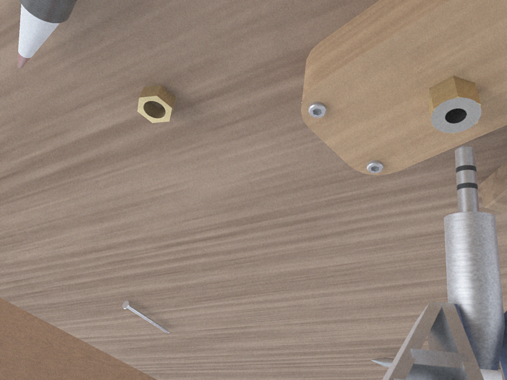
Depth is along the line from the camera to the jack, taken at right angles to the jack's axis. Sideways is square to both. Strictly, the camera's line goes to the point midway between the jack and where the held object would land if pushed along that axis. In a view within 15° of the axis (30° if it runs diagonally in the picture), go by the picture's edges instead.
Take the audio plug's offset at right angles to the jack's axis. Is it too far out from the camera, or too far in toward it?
Too far in toward the camera, 0.9 mm.

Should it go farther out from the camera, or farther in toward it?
Farther out from the camera, 0.9 mm.

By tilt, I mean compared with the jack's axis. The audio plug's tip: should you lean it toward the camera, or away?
away

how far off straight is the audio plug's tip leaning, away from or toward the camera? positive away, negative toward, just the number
-19°

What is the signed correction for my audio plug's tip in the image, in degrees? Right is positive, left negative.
-7°

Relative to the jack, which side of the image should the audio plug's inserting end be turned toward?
Left
